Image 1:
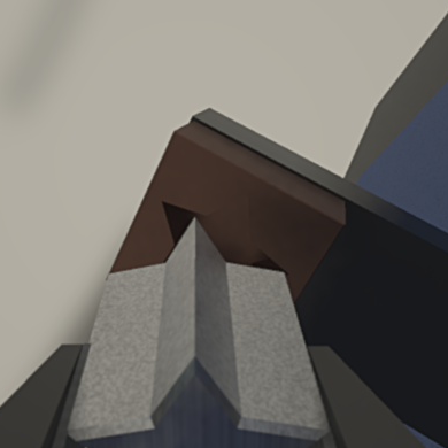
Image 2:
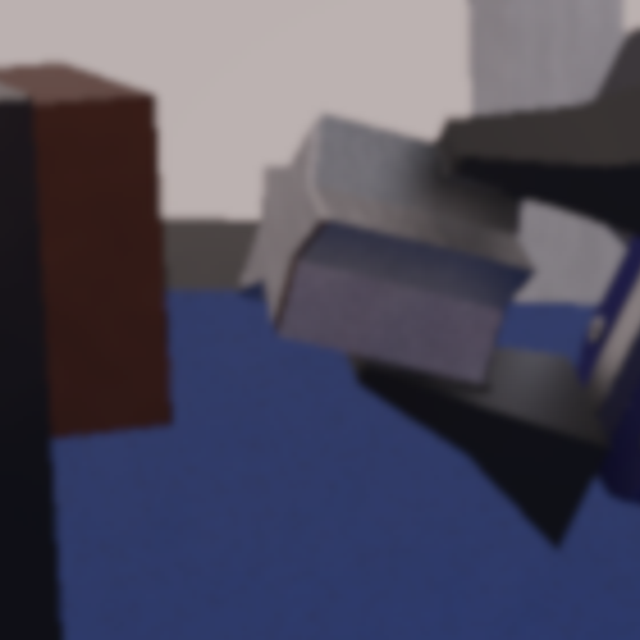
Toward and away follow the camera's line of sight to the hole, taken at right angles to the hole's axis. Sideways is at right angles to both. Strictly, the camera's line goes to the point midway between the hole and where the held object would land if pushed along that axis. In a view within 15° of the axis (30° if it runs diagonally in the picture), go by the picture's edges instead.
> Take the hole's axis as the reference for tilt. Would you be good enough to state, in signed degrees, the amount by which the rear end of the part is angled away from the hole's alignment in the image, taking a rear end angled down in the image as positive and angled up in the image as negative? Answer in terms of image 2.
+18°
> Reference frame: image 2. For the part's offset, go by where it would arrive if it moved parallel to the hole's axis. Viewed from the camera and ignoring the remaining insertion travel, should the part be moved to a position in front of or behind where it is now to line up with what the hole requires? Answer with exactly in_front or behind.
in_front
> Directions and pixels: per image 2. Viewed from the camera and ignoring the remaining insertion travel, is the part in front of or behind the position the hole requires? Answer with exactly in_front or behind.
behind
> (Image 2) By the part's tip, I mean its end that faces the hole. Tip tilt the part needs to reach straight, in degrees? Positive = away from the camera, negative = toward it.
+2°
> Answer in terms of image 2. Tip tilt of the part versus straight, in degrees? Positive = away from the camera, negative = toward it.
-2°
